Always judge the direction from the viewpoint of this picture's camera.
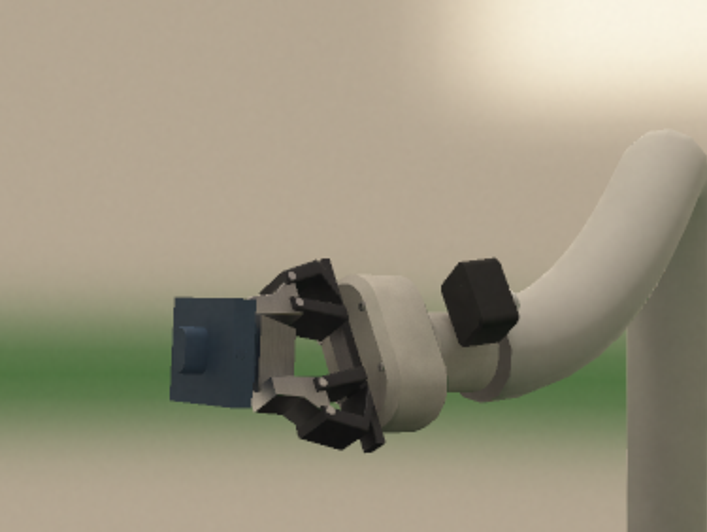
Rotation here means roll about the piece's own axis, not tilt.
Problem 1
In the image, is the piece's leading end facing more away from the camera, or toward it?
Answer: toward
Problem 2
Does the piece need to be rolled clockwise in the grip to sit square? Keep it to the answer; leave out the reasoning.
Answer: no
